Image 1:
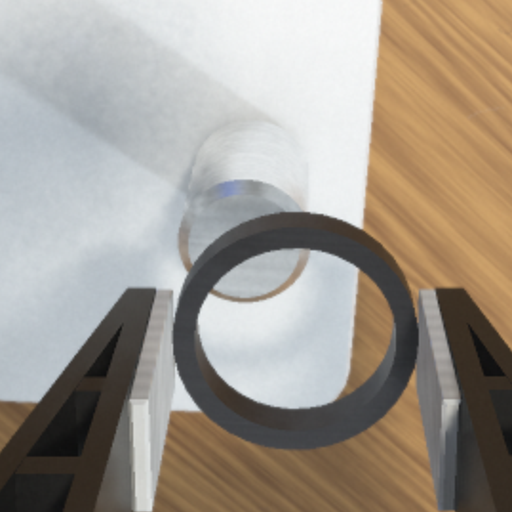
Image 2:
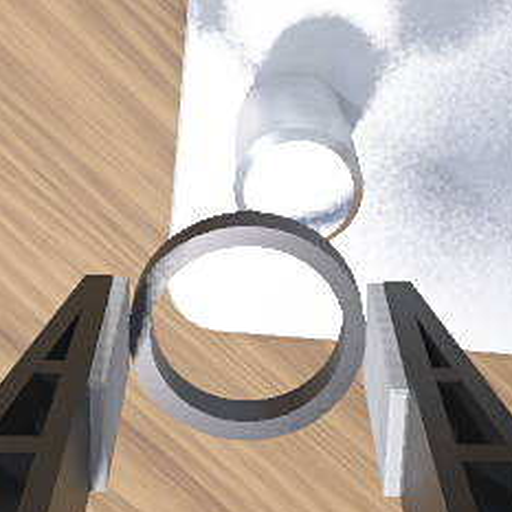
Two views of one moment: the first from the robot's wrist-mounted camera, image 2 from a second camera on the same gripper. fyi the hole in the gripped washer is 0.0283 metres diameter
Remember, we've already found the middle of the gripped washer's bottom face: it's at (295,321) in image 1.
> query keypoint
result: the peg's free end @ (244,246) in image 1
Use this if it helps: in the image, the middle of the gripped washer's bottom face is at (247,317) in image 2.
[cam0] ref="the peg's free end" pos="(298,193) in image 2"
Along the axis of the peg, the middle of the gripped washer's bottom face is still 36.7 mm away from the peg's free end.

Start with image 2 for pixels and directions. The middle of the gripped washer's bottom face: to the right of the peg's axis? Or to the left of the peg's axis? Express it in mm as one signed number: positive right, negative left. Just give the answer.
-9.5
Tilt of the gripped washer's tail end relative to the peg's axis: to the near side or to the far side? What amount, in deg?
0 degrees
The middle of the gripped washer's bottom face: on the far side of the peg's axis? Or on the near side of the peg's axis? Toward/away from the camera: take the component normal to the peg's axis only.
Far side
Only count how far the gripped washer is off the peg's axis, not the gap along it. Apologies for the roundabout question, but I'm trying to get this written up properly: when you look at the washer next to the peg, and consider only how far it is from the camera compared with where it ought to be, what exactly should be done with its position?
Move it closer to the camera
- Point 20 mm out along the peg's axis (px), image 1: (238,299)
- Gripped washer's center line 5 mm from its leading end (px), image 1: (295,339)
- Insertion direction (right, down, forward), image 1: [-0.01, -0.26, 0.96]
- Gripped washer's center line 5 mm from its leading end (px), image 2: (247,333)
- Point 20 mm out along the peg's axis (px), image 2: (304,240)
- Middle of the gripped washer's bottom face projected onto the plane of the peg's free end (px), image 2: (247,217)
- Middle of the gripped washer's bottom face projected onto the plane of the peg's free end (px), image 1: (296,220)
